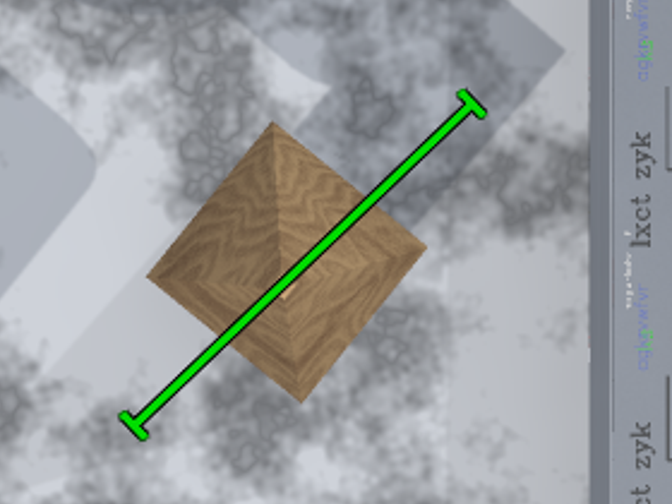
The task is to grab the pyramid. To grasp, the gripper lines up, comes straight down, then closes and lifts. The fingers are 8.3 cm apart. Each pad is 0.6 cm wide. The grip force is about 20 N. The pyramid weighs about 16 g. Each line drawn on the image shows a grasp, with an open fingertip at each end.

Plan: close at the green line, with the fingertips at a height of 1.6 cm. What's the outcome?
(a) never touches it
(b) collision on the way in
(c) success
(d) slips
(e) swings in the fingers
c
